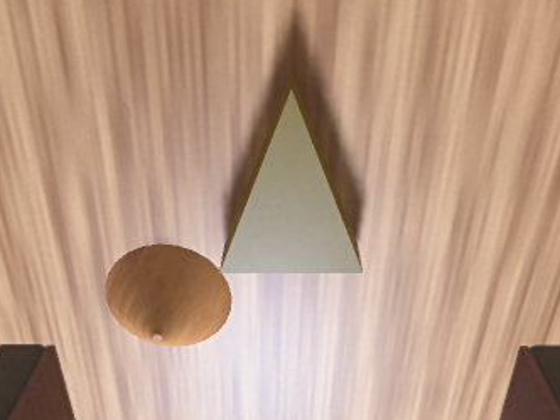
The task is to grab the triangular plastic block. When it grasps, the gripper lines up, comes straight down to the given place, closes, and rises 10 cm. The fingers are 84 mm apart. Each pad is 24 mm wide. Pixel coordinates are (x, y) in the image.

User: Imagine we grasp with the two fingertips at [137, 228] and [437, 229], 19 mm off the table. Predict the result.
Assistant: A finger catches its edge, and pushes it aside.
